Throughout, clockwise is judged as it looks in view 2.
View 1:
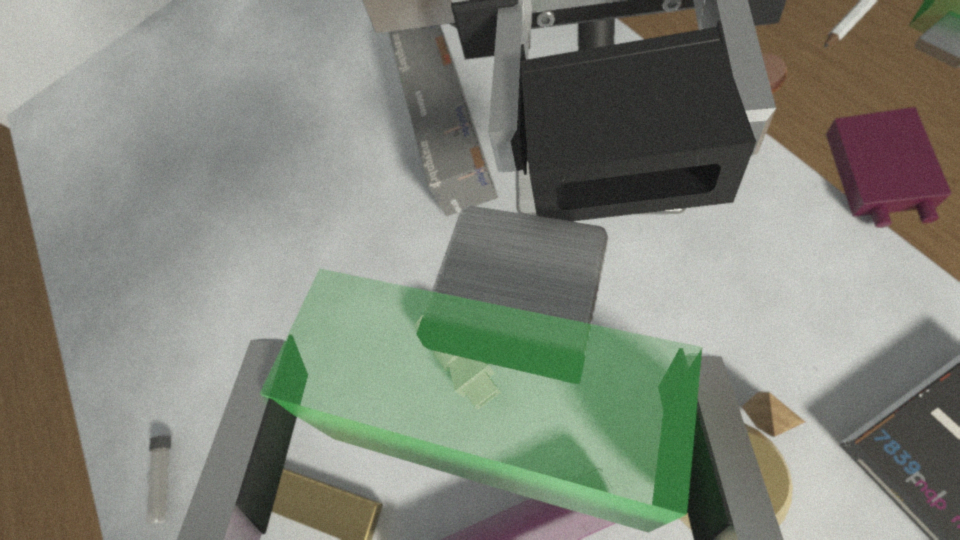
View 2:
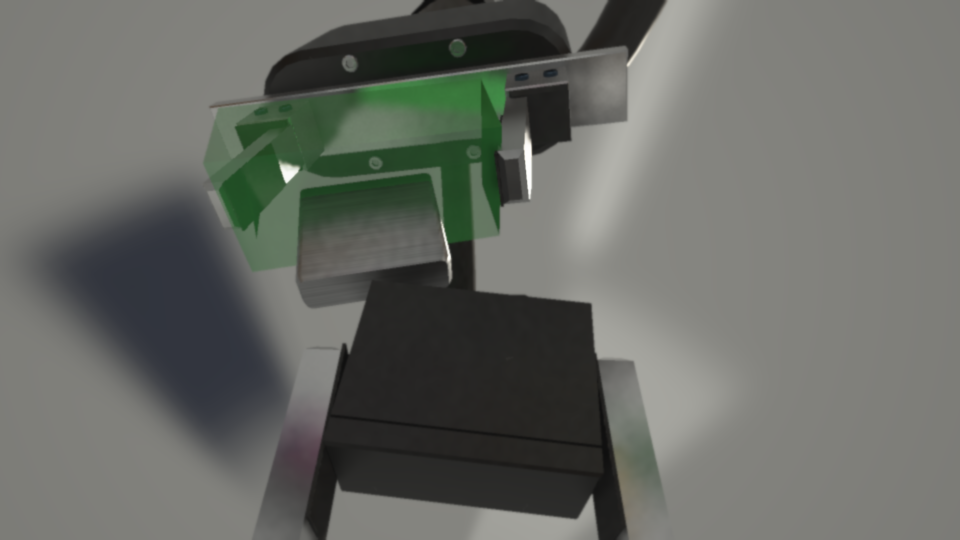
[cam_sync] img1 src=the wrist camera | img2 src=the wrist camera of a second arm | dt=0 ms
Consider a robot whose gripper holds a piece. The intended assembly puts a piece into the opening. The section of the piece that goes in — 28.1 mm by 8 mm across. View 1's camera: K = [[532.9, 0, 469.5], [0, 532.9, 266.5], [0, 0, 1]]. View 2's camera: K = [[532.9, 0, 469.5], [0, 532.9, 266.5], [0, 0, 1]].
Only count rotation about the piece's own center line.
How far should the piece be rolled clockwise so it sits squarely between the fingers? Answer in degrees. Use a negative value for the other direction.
-9
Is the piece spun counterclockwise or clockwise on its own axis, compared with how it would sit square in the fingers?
clockwise
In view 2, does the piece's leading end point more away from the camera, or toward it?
toward
